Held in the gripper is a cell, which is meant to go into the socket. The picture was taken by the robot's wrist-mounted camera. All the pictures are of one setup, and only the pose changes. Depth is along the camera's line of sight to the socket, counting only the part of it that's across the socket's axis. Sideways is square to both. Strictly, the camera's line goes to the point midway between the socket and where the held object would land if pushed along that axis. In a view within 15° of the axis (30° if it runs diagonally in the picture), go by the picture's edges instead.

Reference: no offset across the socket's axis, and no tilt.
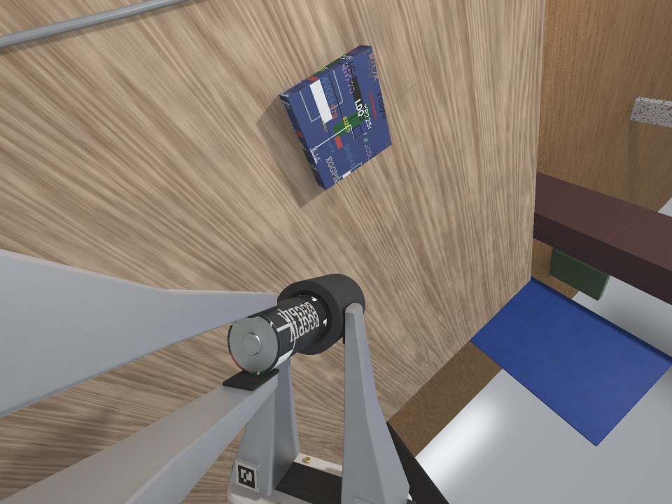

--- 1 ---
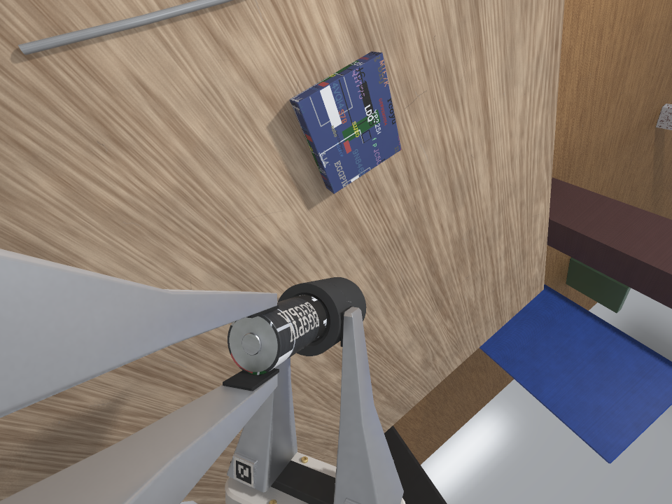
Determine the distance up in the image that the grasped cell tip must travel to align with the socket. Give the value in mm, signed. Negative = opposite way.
-1

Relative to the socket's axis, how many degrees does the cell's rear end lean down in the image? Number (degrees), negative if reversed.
1.8

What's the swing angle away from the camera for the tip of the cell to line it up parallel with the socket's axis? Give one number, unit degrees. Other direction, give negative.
-1.6

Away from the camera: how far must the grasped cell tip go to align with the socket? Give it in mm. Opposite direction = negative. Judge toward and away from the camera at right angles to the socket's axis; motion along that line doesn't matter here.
3

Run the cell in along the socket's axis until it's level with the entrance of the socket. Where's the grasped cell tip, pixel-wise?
(308, 316)

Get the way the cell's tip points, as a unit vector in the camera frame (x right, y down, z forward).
[0.36, 0.00, 0.93]

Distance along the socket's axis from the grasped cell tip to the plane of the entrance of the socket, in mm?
4 mm

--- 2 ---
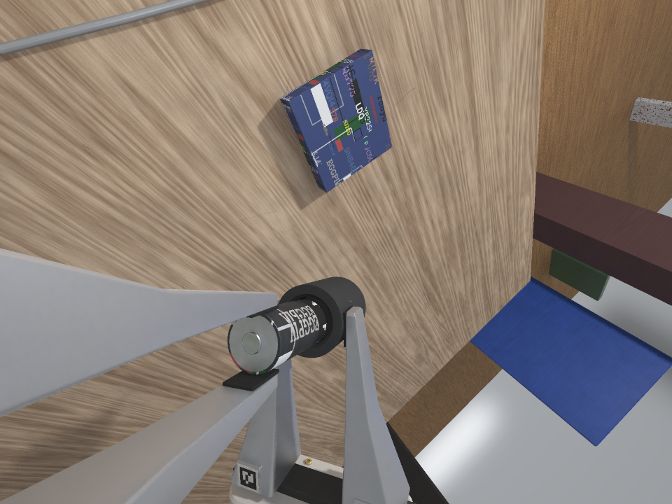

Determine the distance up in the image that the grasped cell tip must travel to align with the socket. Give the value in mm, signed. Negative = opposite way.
0

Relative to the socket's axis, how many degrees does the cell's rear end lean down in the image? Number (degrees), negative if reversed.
-2.8

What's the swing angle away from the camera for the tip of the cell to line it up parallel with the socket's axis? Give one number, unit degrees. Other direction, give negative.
-1.9

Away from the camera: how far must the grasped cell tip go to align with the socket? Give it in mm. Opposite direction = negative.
0

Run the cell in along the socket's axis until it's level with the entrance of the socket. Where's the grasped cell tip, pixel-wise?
(306, 321)

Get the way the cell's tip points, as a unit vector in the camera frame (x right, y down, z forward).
[0.35, 0.06, 0.93]

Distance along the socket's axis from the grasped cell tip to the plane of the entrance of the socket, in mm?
3 mm

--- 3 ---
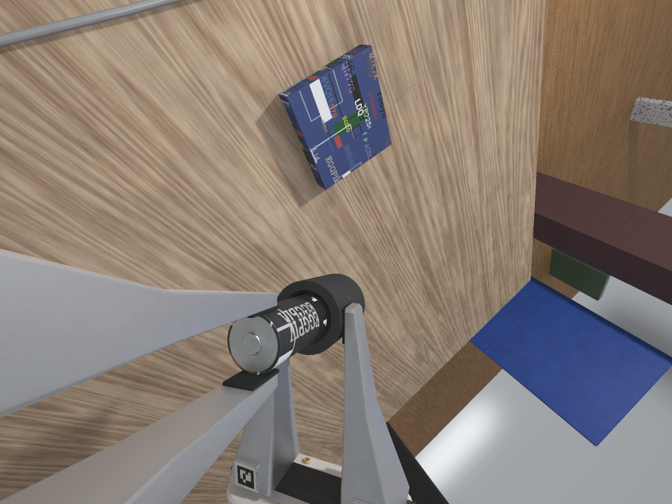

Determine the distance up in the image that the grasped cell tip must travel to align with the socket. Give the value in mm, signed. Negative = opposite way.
0

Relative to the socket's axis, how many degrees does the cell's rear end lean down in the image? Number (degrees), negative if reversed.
0.0

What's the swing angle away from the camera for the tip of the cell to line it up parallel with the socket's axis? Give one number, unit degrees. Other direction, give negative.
0.0

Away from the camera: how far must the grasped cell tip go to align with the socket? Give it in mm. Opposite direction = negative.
0

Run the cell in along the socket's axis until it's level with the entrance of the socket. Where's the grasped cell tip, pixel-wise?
(305, 318)

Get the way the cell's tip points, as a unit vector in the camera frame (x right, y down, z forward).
[0.36, 0.00, 0.93]

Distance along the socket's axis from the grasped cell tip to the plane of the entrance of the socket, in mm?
0 mm

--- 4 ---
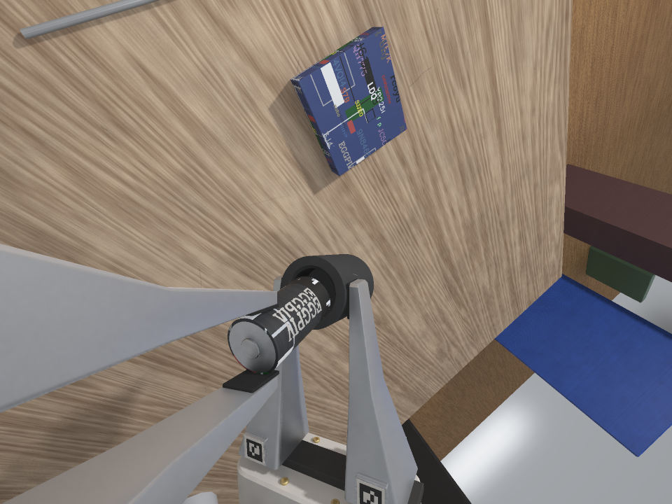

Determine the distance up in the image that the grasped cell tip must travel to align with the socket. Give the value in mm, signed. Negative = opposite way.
3

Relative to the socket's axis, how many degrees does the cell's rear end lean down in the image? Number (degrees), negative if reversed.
14.5

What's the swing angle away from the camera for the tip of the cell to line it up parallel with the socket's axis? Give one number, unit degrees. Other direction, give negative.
4.8

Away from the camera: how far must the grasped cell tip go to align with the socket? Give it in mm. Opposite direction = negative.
0

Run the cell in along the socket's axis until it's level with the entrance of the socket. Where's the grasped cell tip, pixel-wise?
(312, 297)

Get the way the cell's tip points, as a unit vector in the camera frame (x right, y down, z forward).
[0.42, -0.27, 0.87]

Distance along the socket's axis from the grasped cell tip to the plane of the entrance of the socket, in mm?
4 mm

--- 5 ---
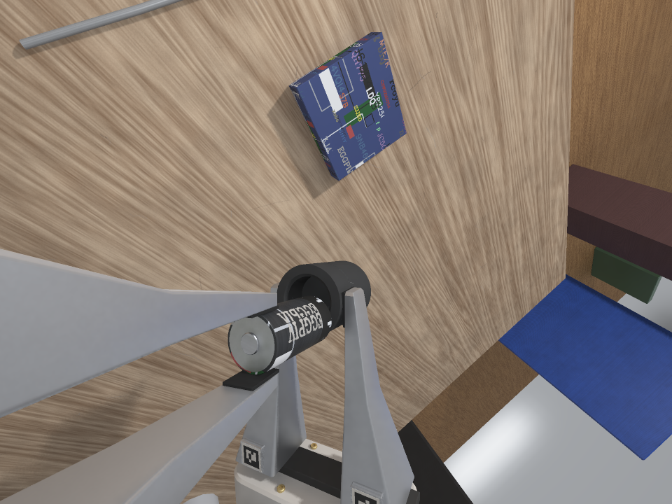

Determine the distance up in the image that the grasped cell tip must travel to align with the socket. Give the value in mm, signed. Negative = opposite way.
10

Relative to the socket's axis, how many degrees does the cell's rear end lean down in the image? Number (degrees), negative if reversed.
-0.3

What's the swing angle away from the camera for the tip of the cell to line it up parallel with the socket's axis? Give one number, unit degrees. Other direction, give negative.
-0.4

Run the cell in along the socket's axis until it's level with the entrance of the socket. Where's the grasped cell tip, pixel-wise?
(312, 318)

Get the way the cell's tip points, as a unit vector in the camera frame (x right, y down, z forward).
[0.44, 0.01, 0.90]

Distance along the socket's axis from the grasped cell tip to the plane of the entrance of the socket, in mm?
2 mm

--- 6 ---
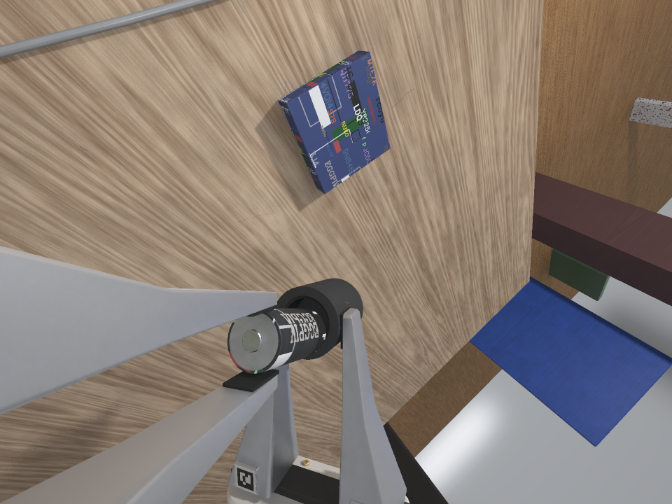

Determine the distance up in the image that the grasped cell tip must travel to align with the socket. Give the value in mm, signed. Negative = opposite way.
5

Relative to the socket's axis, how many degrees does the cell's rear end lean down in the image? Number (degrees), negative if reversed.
-8.6

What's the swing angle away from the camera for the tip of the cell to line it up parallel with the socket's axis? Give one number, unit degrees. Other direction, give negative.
-5.6

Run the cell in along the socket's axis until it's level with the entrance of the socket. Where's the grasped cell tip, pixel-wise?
(306, 330)

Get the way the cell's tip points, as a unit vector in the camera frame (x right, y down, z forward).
[0.35, 0.18, 0.92]

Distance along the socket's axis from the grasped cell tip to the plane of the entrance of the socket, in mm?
3 mm

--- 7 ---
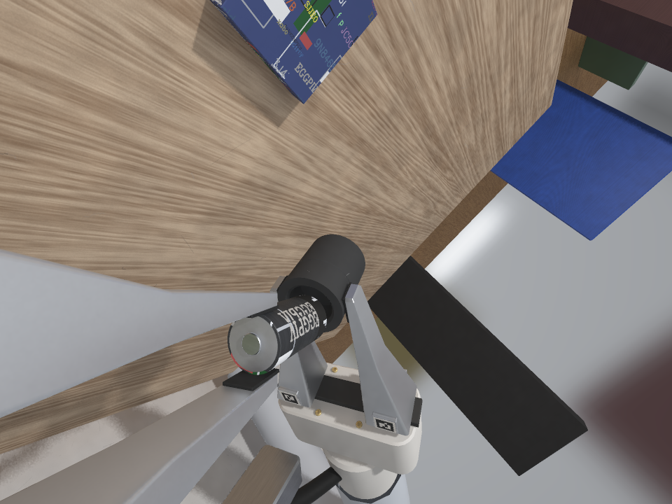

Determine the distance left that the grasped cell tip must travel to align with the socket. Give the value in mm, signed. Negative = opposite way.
2

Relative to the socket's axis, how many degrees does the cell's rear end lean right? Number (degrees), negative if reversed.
-15.6

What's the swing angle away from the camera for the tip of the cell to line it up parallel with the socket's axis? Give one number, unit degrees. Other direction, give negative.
-26.7

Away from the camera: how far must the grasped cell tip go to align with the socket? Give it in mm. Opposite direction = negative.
2

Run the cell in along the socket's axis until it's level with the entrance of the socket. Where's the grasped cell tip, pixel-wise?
(312, 305)

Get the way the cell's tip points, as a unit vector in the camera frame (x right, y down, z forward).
[0.36, 0.00, 0.93]

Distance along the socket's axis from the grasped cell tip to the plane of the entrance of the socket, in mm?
10 mm
